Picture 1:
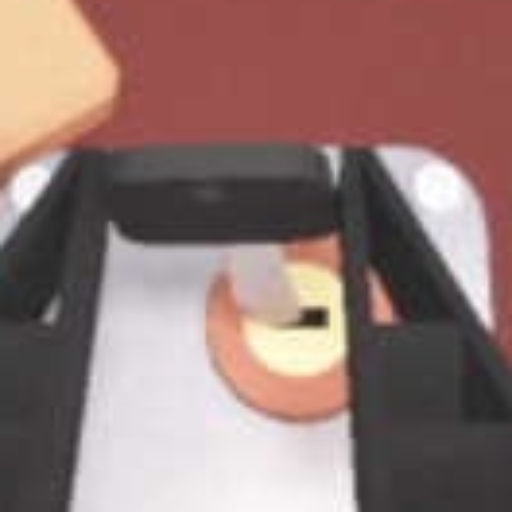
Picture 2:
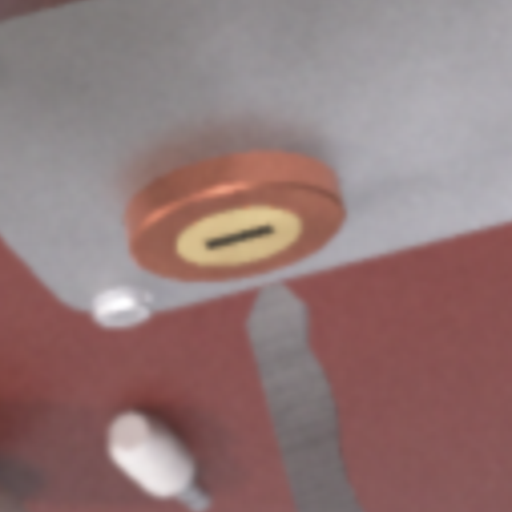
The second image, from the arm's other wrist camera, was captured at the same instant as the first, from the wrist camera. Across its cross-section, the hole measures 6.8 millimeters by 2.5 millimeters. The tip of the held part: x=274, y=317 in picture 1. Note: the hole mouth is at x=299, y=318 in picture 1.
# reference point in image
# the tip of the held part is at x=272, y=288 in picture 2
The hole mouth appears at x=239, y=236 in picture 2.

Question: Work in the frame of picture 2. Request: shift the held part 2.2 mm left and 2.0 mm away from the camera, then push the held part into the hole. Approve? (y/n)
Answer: No. Tilt the held part's rear end 3.9° left, pivoting on its leading end. Then make that move, and guide it straight in.
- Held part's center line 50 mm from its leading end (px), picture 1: x=210, y=174
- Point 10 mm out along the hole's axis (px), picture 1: x=296, y=295
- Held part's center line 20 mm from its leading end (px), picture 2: x=326, y=483
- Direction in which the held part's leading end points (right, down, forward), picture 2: [-0.28, -0.87, 0.41]
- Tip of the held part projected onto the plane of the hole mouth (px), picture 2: x=259, y=224
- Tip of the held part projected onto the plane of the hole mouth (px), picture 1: x=277, y=333
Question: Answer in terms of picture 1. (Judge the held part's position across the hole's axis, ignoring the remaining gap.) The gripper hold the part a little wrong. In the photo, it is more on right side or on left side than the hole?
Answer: Left side
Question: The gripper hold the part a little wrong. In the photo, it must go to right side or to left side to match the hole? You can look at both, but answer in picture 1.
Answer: Right side
